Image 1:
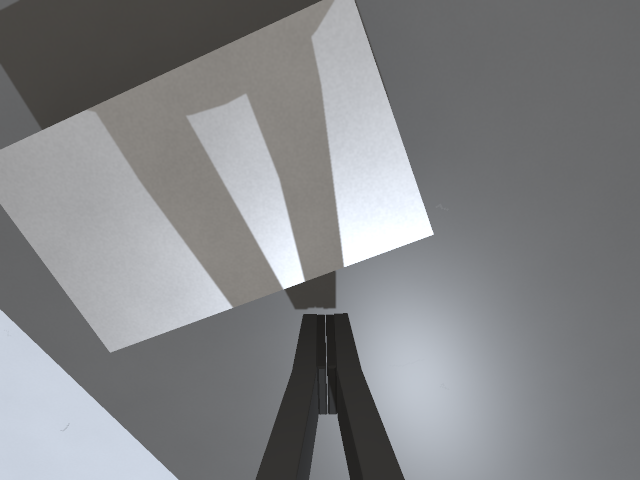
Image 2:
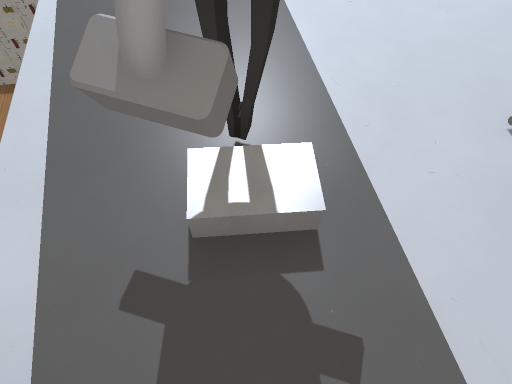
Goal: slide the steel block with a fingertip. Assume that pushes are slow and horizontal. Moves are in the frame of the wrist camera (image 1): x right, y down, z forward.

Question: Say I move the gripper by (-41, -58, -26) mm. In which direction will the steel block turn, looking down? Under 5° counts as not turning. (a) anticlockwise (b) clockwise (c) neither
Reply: b

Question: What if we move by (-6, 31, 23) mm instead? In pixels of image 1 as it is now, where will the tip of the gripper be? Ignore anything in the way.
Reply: (308, 410)

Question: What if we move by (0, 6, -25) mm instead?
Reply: (327, 380)

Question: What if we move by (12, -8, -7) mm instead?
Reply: (366, 315)

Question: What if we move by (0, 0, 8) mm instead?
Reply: (325, 330)
